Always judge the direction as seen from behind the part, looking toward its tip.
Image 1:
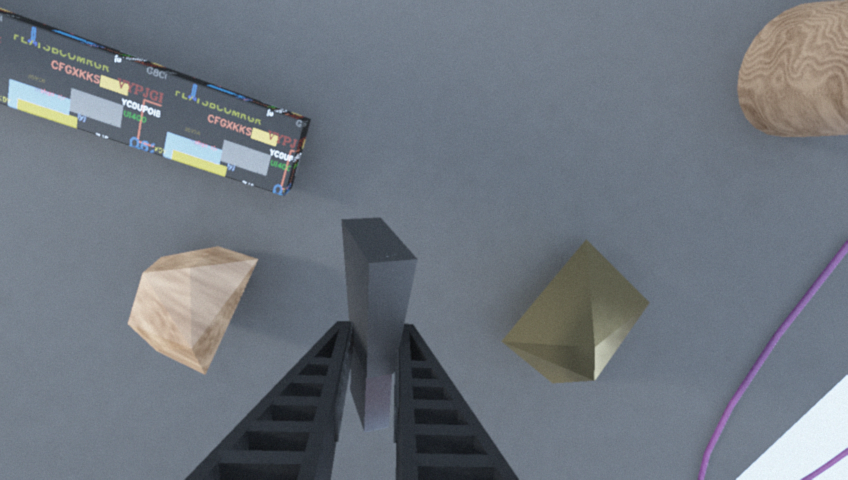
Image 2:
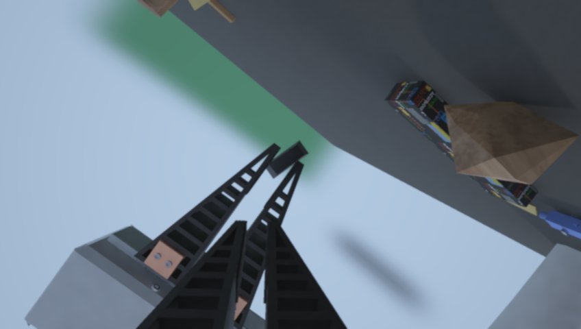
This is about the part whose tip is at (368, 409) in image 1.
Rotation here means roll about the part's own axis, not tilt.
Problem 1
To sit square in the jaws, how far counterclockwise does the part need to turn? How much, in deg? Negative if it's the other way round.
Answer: -18
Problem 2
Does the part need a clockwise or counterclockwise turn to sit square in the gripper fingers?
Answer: Clockwise
